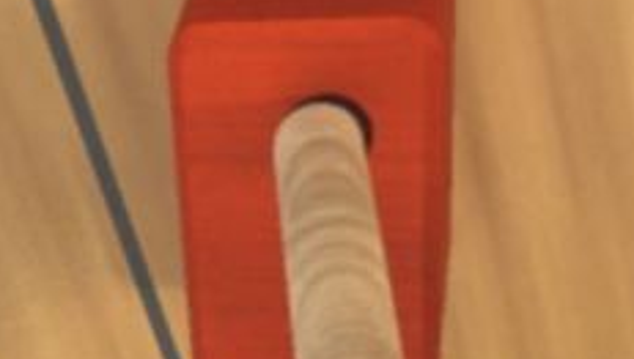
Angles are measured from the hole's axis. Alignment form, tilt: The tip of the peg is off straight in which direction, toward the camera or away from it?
The tip is off straight by 3.9° away from the camera.
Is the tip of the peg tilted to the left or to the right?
The tip is tilted to the left.
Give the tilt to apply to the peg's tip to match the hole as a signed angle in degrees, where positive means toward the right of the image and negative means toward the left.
+8.8°
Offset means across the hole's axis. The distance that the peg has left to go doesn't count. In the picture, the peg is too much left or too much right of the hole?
Too much left
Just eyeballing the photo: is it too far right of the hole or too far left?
It's too far left.
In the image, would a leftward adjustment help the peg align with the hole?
No
